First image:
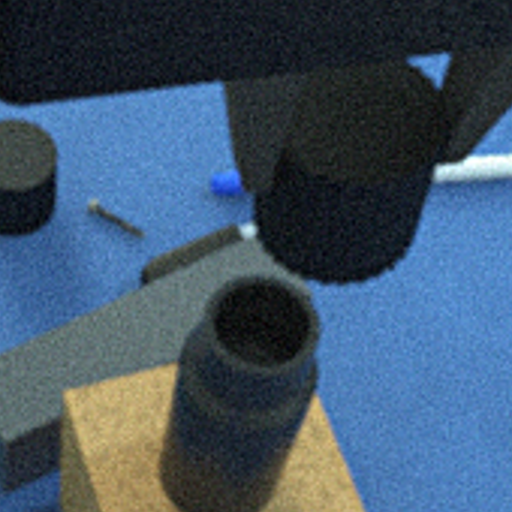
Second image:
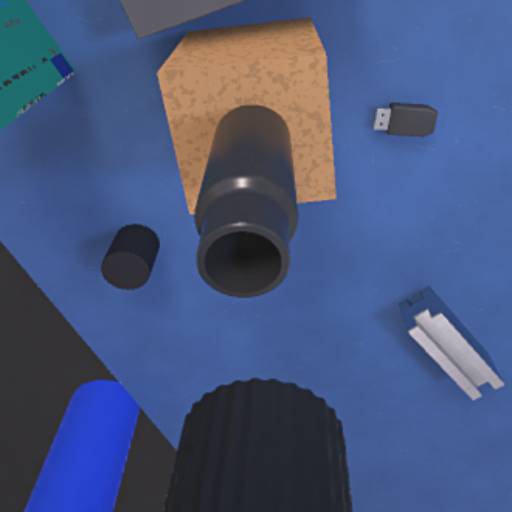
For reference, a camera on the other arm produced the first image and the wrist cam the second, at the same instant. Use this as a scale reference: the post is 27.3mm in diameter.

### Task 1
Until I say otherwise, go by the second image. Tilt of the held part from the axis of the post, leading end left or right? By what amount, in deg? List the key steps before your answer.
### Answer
Leading end at (263, 437)
10 mm back along its center line: (259, 491)
If it were straight, that would be at (262, 493)
The difference has a component of 2.6 px left
At about 5.56 px/mm, that's 2.6 / 5.56 = 0.5 mm
Its tail end leans asin(0.5 / 10) = 3° that way, so its leading end points right
So: Right, 3°

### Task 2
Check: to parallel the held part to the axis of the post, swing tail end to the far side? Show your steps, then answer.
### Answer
Leading end at (263, 437)
10 mm back along its center line: (259, 491)
If it were straight, that would be at (262, 493)
The difference has a component of 1.8 px to the near side
At about 3.28 px/mm, that's 1.8 / 3.28 = 0.5 mm
Its tail end leans asin(0.5 / 10) = 3° that way, so its leading end points to the far side
So: Yes

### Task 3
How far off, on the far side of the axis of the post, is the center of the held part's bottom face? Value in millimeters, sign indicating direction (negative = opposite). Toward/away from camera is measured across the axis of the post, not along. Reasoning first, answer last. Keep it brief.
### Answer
The second image: leading end at (263, 437), post at (243, 263)
The first image: leading end at (333, 218), post at (262, 323)
Let g be the gap along the axis, d the offset away from the second image's camera, and s the offset to the right in the second image
s ≈ 6.5 mm
In the second image it looks 33.4 mm out along the axis: 0.64 g + 0.77 d - 0.03 s = 33.4
In the first image it looks 23.7 mm out along the axis: 0.52 g - 0.78 d + 0.35 s = 23.7
Solving: g = 47.5 mm, d = 4.2 mm
So: 4.2

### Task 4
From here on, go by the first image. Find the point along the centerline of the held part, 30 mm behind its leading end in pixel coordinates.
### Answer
(356, 116)

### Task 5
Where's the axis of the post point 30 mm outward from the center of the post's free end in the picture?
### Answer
(283, 252)

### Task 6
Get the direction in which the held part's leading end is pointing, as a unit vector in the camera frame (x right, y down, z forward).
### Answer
[0.04, 0.48, 0.88]

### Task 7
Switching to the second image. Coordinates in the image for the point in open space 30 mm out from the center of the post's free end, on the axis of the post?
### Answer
(236, 349)

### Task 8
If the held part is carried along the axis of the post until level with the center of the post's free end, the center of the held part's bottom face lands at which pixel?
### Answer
(265, 274)

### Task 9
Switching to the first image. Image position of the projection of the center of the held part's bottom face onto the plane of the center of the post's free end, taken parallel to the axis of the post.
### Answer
(292, 336)

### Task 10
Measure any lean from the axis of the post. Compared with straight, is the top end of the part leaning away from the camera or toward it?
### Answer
Away

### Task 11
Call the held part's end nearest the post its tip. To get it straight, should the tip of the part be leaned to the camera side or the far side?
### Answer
Lean it 2° to the far side.
